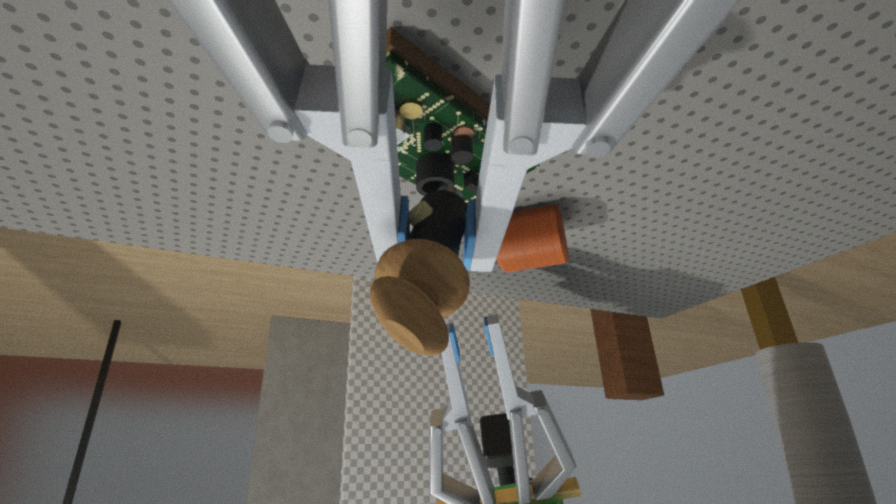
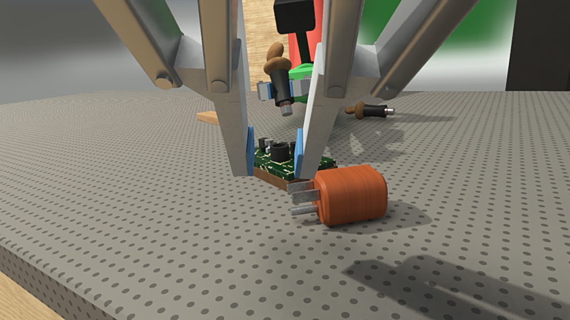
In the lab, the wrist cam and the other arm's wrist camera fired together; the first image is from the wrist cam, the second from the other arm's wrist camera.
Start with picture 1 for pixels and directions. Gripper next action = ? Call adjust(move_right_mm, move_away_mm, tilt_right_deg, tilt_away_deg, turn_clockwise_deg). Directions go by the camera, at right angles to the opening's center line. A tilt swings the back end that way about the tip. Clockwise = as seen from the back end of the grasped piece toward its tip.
adjust(-4.8, 24.1, 11, 29, 0)
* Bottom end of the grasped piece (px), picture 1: [449, 197]
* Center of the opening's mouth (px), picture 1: [435, 187]
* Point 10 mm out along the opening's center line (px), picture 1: [435, 210]
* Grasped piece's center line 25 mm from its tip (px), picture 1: [435, 240]
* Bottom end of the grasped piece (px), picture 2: [287, 114]
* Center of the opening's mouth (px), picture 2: [279, 145]
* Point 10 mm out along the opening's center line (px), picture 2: [278, 132]
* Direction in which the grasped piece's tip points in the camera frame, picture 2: [0.19, 0.96, -0.20]
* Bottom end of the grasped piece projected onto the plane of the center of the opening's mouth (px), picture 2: [288, 137]
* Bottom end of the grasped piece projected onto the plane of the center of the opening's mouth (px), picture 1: [447, 149]
